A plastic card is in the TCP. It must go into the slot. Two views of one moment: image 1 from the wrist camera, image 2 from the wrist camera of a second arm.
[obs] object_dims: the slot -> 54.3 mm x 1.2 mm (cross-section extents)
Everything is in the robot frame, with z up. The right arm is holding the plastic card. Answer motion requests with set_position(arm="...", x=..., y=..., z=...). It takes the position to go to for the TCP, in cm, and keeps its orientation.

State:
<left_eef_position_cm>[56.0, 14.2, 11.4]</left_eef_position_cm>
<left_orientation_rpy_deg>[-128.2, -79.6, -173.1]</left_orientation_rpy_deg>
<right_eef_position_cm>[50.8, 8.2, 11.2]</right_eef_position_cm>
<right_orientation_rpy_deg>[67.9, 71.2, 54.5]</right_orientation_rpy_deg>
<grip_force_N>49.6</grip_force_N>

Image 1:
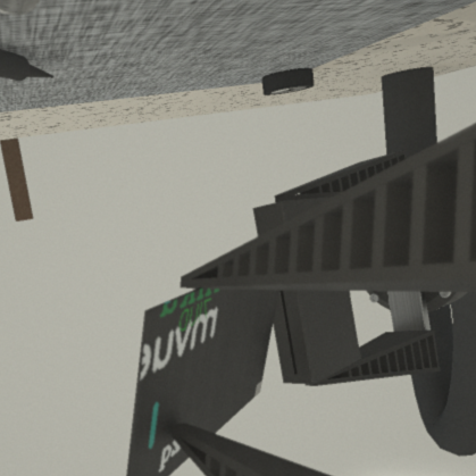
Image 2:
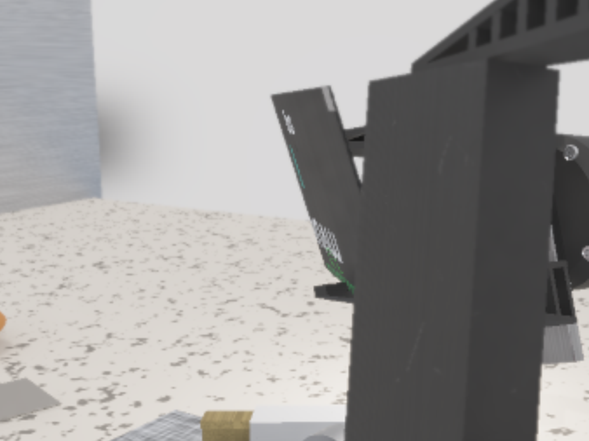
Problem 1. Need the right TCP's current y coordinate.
8.2 cm
